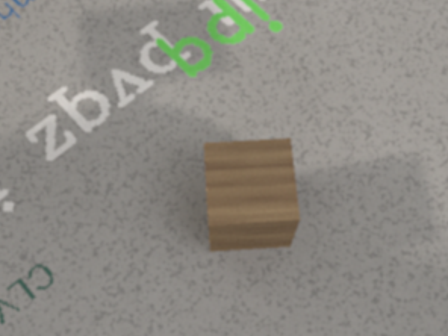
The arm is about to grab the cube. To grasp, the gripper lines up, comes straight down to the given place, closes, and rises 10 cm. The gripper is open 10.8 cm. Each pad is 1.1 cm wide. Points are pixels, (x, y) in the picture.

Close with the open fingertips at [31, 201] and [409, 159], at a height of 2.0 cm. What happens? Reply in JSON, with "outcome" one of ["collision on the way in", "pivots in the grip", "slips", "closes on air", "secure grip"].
{"outcome": "secure grip"}
